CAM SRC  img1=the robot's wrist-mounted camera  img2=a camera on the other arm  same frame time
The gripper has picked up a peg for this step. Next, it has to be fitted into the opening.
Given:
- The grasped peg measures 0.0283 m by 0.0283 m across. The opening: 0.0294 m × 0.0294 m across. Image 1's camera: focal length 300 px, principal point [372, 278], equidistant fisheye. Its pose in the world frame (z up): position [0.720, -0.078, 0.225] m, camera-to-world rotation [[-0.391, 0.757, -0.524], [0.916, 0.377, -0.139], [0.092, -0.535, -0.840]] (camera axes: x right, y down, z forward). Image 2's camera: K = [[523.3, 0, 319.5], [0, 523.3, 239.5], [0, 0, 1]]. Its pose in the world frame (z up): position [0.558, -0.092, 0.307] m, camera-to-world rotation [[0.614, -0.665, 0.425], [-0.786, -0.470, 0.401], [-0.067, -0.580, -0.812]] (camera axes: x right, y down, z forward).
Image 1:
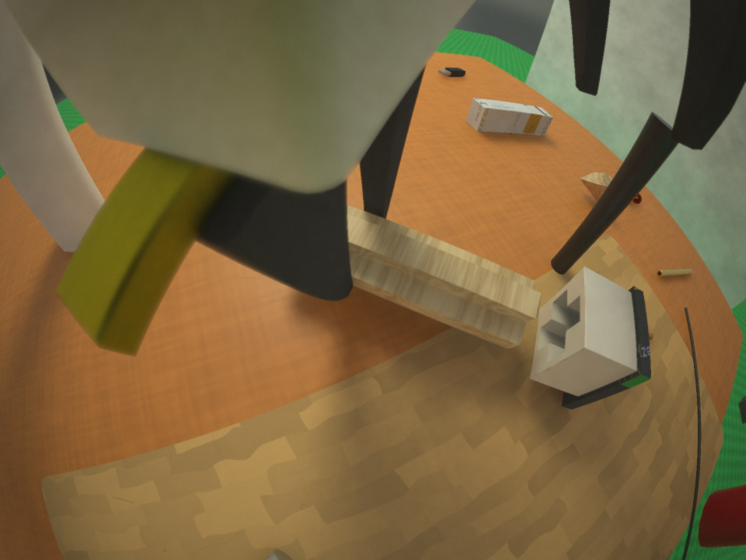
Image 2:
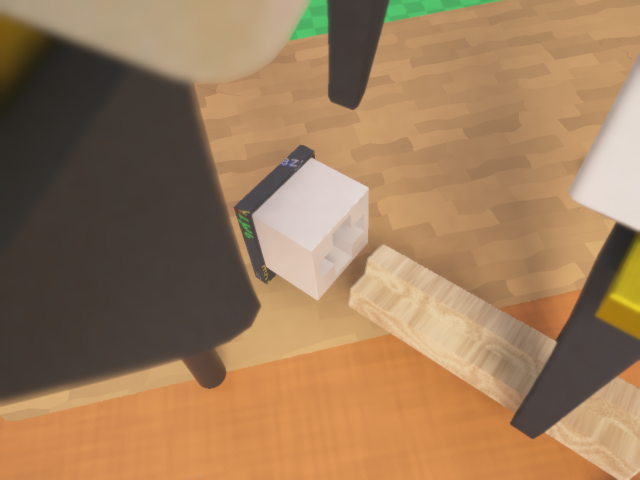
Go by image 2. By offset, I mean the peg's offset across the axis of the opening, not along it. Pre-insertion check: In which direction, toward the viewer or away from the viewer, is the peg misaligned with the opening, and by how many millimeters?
Away from the viewer, 4.8 mm

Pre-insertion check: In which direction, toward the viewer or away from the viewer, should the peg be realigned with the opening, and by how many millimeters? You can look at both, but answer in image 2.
Toward the viewer, 4.8 mm

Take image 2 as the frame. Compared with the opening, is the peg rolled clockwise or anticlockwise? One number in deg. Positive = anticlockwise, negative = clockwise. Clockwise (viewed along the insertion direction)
-13

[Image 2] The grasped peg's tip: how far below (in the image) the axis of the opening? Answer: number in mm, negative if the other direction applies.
4.6

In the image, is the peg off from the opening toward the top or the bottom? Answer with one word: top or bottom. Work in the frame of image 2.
bottom
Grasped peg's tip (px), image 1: [523, 315]
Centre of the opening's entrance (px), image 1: [558, 324]
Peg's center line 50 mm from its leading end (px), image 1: [413, 269]
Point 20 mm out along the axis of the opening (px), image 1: [518, 307]
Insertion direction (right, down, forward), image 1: [0.92, 0.38, -0.14]
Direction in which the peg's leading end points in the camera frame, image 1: [0.92, 0.38, -0.14]
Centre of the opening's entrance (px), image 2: [342, 246]
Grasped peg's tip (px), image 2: [368, 275]
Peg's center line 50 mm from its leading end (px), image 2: [483, 344]
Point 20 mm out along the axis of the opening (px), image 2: [384, 271]
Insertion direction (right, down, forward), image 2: [-0.79, -0.47, 0.40]
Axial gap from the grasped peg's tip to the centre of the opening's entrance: 13.9 mm
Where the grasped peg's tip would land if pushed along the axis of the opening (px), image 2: [340, 258]
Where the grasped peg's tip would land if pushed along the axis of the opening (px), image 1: [550, 327]

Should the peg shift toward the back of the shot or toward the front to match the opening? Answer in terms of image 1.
Toward the front

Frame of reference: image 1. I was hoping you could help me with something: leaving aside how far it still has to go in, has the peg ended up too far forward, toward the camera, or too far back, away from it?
back
